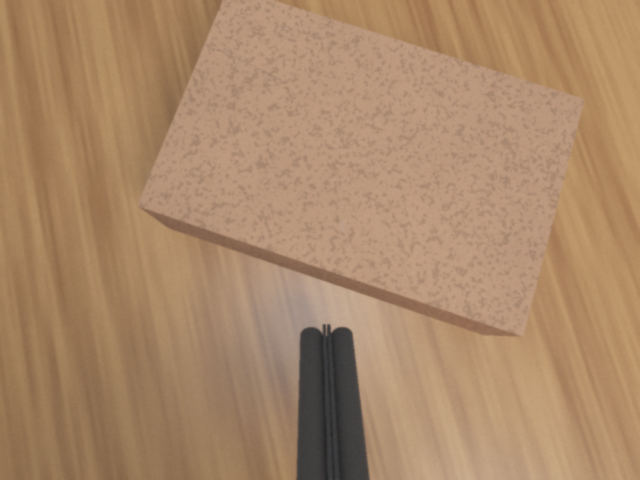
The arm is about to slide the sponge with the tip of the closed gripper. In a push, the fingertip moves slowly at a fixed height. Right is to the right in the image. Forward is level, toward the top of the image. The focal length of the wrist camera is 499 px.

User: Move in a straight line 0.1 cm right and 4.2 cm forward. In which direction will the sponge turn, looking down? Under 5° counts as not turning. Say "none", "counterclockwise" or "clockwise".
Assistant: clockwise

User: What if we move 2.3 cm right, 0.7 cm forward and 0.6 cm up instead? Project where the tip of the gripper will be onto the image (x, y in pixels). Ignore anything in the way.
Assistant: (420, 329)

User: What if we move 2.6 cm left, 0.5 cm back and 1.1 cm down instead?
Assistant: (228, 377)
